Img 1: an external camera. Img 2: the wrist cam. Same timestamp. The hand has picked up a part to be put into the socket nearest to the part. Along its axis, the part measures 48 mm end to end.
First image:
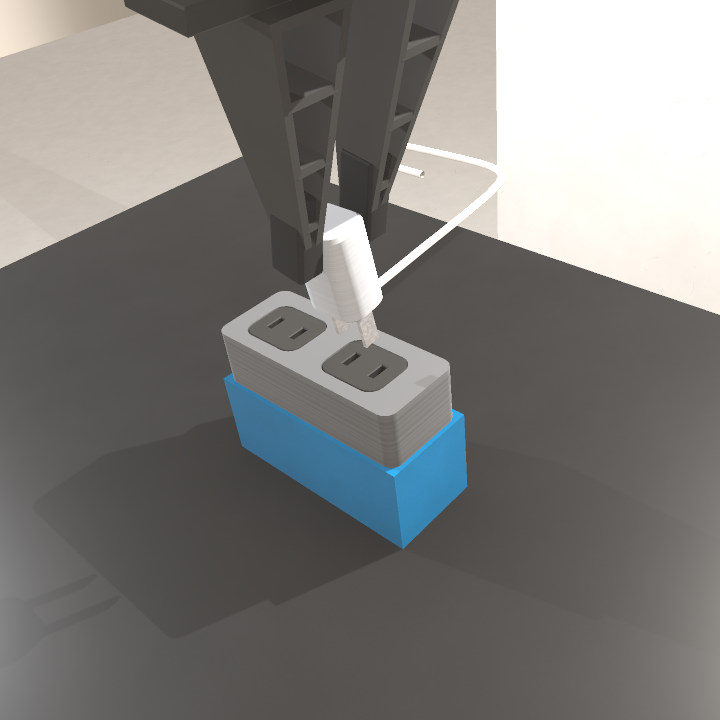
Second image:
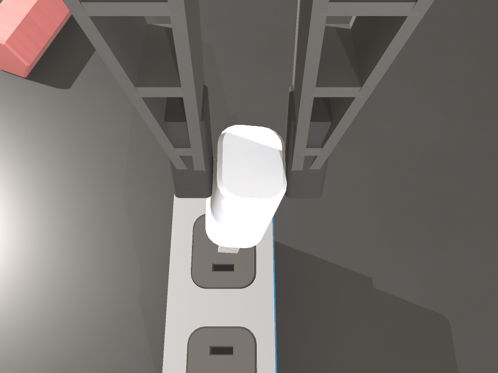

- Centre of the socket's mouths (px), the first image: (364, 364)
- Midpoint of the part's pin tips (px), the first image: (357, 336)
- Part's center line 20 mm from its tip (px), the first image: (344, 292)
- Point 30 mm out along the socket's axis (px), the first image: (354, 293)
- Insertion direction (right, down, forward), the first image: [0.11, 0.79, 0.60]
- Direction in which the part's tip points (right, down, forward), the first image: [0.21, 0.70, 0.69]
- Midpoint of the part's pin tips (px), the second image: (228, 232)
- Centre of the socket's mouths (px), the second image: (224, 249)
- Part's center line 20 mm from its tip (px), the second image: (236, 207)
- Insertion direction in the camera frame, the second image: [0.00, 0.44, 0.90]
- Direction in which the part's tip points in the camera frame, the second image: [-0.16, 0.45, 0.88]
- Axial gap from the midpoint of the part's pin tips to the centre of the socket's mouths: 14.2 mm
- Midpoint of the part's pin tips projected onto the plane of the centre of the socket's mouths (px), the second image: (229, 247)
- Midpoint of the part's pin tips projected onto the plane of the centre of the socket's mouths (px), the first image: (362, 368)
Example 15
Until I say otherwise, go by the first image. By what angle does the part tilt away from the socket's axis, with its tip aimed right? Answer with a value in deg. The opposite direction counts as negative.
7
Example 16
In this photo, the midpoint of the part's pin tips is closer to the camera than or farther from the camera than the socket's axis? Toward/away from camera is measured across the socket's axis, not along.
Closer
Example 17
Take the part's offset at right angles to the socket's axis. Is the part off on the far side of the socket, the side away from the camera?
No
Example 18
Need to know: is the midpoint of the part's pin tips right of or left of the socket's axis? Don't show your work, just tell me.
Left
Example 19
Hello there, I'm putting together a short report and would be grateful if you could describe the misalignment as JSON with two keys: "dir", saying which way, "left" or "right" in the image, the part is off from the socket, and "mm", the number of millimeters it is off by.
{"dir": "left", "mm": 0.8}
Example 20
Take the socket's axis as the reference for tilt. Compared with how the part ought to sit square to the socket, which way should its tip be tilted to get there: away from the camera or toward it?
Toward it
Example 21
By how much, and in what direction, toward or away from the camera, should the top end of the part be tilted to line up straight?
7° away from the camera
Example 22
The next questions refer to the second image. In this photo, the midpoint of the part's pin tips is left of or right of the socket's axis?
Right
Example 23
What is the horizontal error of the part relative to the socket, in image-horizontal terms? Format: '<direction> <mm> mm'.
right 2.0 mm
